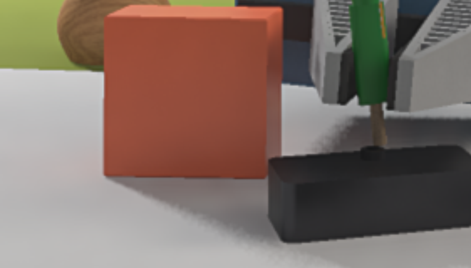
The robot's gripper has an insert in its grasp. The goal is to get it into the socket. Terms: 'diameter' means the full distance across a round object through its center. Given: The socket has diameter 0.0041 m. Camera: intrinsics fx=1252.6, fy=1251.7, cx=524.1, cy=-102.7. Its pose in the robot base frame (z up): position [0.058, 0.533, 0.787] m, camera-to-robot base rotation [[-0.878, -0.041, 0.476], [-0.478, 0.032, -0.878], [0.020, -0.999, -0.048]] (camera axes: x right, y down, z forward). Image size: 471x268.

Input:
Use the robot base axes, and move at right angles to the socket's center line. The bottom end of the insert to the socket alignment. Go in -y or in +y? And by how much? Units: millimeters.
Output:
3.7 mm +y
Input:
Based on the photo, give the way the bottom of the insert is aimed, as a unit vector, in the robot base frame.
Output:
[-0.10, -0.05, -0.99]
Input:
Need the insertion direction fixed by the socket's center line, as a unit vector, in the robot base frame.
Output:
[0.00, 0.00, -1.00]
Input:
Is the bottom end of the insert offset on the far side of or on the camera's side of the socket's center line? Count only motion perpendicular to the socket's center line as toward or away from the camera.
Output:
Far side
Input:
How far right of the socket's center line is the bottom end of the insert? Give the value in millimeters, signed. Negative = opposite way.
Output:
1.9
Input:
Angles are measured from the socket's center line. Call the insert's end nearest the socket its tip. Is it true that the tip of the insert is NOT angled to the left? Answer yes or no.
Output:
yes
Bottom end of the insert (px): [379, 144]
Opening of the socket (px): [372, 148]
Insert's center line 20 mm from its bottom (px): [372, 71]
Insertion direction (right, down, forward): [-0.02, 1.00, 0.05]
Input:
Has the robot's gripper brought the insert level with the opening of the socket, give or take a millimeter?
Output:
Yes
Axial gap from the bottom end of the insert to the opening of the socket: 0.3 mm
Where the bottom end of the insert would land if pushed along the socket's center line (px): [379, 145]
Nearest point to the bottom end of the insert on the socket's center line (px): [372, 147]
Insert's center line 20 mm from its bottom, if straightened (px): [381, 71]
